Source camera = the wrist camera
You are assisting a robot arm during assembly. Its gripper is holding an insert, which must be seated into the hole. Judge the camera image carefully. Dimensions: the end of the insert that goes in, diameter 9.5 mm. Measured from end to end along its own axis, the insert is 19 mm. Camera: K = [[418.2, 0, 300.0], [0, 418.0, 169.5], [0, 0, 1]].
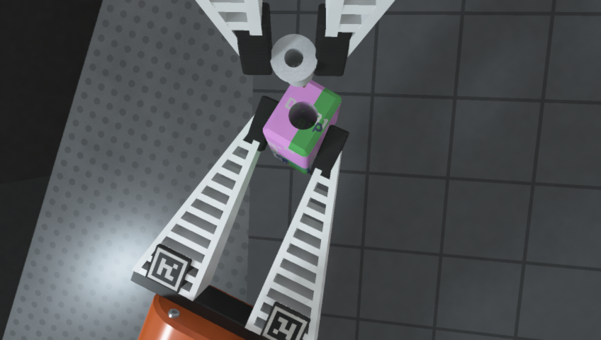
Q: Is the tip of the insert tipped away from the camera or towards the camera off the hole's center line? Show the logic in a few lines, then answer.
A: Tip at [298, 71]
10 mm back along its center line: [296, 64]
If it were straight, that would be at [297, 58]
The difference has a component of 6.1 px towards the camera
At about 3.24 px/mm, that's 6.1 / 3.24 = 1.9 mm
Its tail end leans asin(1.9 / 10) = 11° that way, so its tip points away from the camera
Answer: Away
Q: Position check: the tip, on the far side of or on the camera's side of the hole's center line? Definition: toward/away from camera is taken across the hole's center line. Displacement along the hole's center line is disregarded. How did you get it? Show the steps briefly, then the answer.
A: Tip at [298, 71], hole at [303, 115]
Gap along the axis ≈ 28.6 mm
Pushed straight in, it lands at [300, 100]
Its miss has a component of 15.2 px away from the camera
Scale that way ≈ 2.52 px/mm
Offset = 15.2 / 2.52 = 6.0 mm
Answer: Far side
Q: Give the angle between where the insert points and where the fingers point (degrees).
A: 22°
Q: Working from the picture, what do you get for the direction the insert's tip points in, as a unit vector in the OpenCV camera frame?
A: [0.07, -0.04, 1.00]
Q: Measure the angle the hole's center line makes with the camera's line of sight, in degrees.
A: 16°
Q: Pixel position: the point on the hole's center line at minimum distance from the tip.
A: [301, 89]
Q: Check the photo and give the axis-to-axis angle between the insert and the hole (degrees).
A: 11°
